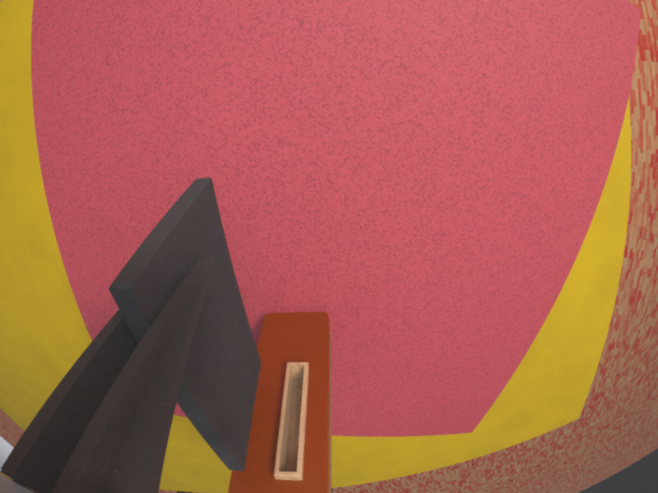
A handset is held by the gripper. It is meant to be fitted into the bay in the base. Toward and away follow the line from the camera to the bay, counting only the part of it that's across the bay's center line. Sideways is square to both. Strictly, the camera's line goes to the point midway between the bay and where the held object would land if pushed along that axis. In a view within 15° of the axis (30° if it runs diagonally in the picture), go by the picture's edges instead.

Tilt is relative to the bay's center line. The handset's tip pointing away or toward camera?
away

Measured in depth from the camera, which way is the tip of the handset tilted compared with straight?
Away from the camera

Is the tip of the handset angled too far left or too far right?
Too far right

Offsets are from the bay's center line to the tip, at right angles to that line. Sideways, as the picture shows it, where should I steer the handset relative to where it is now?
Further right
